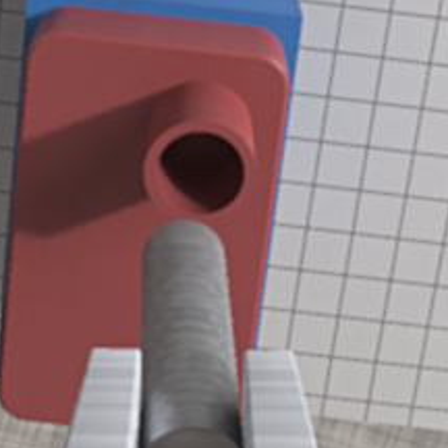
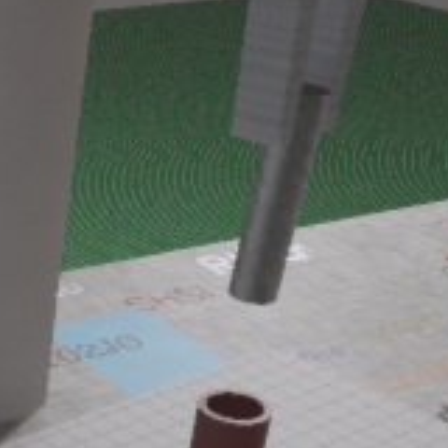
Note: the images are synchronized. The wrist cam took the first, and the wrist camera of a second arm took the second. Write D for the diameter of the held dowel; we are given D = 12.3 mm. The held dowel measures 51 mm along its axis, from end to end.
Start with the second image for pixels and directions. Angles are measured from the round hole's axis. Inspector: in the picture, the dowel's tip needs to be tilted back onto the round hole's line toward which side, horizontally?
Right
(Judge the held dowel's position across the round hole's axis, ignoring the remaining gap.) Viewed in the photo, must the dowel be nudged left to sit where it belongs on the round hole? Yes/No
No
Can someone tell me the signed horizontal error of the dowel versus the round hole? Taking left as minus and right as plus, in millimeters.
-1.3 mm
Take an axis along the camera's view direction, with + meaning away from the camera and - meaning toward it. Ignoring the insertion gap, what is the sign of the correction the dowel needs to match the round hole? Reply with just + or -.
+
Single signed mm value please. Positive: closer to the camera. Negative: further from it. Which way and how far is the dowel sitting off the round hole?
2.1
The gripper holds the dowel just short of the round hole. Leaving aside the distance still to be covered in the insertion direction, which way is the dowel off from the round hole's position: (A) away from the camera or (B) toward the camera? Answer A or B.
B
